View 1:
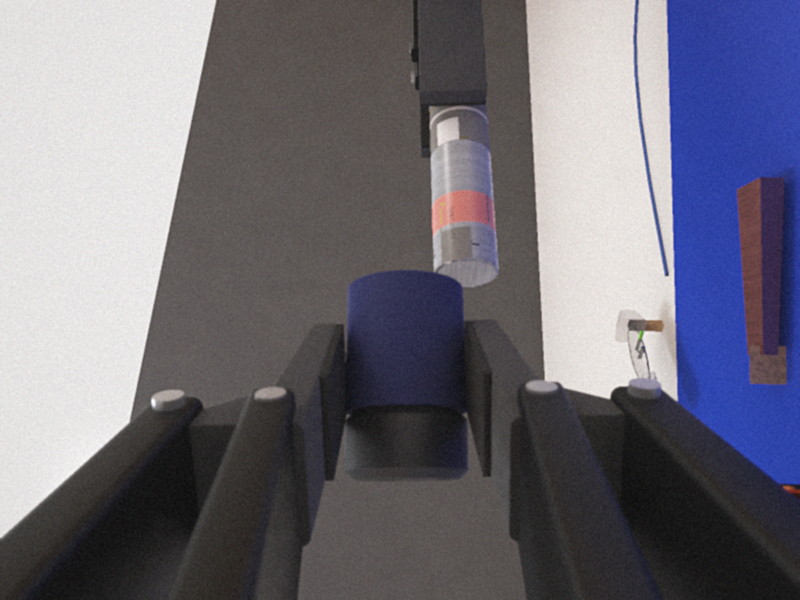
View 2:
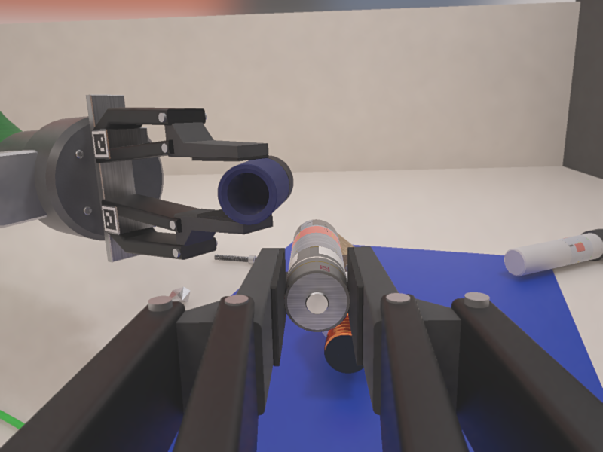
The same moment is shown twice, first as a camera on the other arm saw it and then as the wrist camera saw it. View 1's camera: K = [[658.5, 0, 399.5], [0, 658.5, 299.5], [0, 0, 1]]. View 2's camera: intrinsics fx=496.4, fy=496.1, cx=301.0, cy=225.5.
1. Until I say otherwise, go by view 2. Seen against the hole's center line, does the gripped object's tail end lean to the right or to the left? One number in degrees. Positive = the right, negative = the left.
8
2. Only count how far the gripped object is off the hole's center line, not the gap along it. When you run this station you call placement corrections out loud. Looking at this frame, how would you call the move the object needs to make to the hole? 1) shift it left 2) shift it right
1
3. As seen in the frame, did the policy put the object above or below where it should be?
Below
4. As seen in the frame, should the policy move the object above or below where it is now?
Above
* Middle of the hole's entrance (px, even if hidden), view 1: (405,288)
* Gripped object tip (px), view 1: (466,274)
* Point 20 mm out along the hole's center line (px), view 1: (404,209)
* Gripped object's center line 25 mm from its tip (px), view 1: (462,200)
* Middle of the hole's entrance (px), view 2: (246,194)
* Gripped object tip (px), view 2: (316,241)
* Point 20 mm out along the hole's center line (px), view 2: (233,203)
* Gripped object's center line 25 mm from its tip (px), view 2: (316,259)
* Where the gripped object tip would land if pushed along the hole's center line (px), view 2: (320,232)
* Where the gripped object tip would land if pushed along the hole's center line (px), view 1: (468,323)
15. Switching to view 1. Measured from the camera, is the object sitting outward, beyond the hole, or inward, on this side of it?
Outward
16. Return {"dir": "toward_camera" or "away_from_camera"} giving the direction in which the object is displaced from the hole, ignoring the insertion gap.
{"dir": "away_from_camera"}
